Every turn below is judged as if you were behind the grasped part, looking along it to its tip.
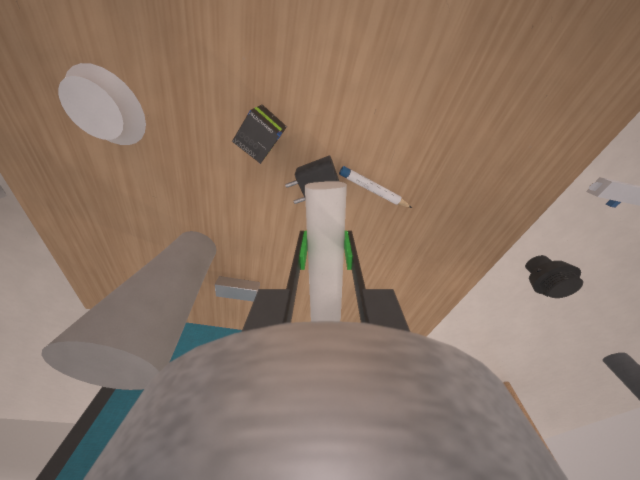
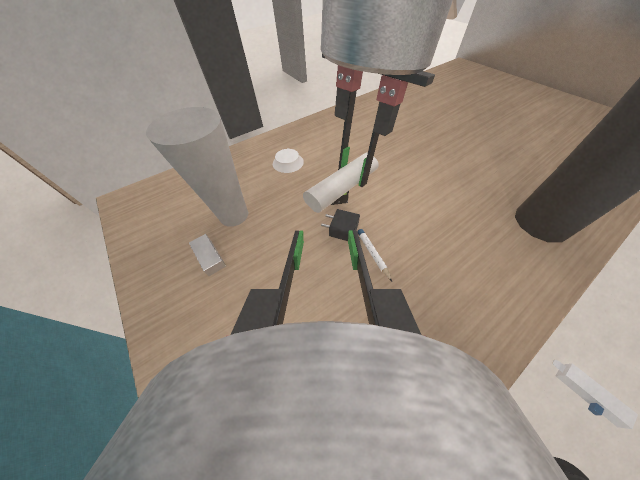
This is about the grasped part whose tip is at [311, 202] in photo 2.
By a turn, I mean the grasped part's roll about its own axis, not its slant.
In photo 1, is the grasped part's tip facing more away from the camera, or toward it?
Away

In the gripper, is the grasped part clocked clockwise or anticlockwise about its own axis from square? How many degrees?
20 degrees anticlockwise

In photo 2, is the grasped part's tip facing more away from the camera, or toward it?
Toward
